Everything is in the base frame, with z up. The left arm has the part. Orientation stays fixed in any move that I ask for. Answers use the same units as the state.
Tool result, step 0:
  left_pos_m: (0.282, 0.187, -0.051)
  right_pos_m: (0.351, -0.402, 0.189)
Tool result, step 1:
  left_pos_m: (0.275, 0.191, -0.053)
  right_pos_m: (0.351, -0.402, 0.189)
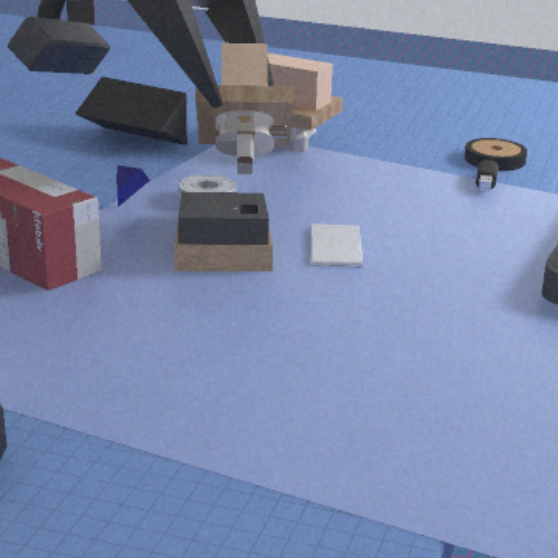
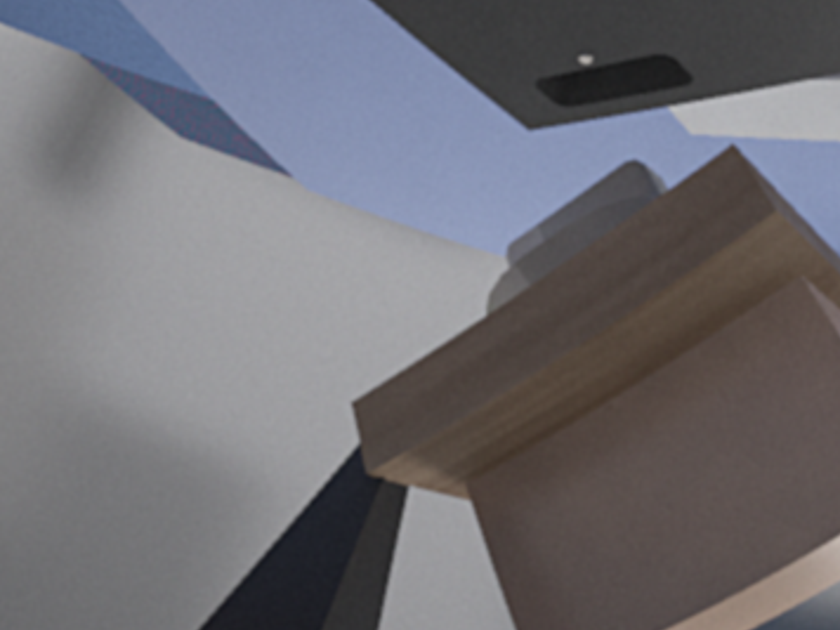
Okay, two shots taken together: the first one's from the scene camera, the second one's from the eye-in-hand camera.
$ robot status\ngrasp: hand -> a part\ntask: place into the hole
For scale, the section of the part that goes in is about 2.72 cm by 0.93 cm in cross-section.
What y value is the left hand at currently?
0.191
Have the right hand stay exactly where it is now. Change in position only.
(0.000, 0.000, 0.000)
